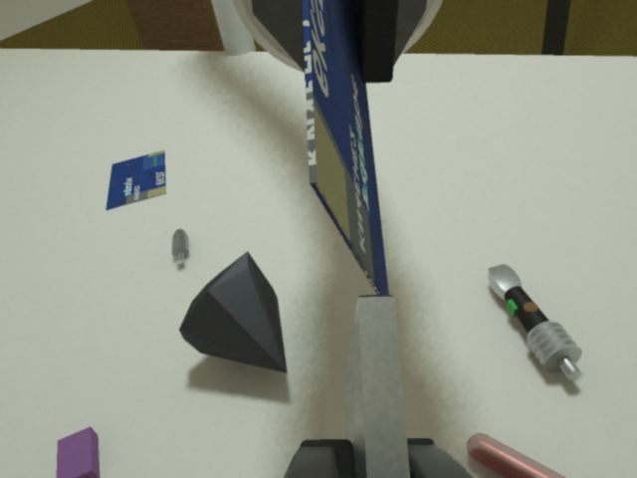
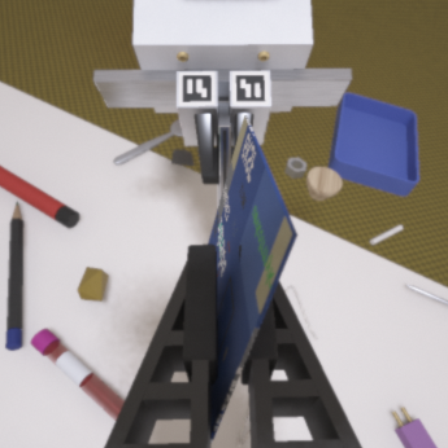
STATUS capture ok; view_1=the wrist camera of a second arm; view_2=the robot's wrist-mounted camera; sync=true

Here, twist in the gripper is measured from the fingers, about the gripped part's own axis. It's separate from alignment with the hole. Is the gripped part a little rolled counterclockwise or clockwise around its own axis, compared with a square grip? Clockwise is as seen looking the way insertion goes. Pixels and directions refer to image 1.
clockwise
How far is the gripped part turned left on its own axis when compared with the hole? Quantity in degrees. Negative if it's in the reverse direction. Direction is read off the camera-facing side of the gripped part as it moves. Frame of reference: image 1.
16
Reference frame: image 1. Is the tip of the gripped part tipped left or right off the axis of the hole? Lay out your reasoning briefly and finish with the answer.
Tip at (361, 265)
50 mm back along its center line: (342, 40)
If it were straight, that would be at (349, 46)
The difference has a component of 6.7 px left
At about 4.83 px/mm, that's 6.7 / 4.83 = 1.4 mm
Its rear end leans asin(1.4 / 50) = 2° that way, so its tip points right
=> right
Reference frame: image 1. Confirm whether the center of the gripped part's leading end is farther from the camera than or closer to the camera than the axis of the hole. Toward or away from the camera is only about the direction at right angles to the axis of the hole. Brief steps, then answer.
Image 1: tip at (361, 265), hole at (361, 354)
Image 2: tip at (225, 186), hole at (225, 195)
Let g be the gap along the axis, d the offset away from image 1's camera, and s the offset to the right in image 1
s ≈ 0.9 mm
In image 1 it looks 13.9 mm out along the axis: 0.97 g - 0.24 d = 13.9
In image 2 it looks -3.4 mm out along the axis: 0.42 g + 0.9 d - 0.09 s = -3.4
Solving: g = 12.0 mm, d = -9.3 mm
=> closer
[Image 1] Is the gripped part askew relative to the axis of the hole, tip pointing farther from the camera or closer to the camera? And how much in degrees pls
2° farther
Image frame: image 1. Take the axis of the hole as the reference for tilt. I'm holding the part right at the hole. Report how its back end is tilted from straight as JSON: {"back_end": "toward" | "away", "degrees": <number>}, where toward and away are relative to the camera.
{"back_end": "toward", "degrees": 2}
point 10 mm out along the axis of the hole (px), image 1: (358, 297)
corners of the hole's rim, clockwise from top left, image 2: (222, 132), (226, 132), (227, 249), (224, 249)
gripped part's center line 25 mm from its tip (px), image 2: (228, 215)
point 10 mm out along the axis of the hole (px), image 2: (225, 206)
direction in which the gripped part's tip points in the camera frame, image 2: [-0.05, -0.51, 0.86]
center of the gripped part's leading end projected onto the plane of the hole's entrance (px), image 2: (224, 174)
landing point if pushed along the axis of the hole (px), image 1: (365, 338)
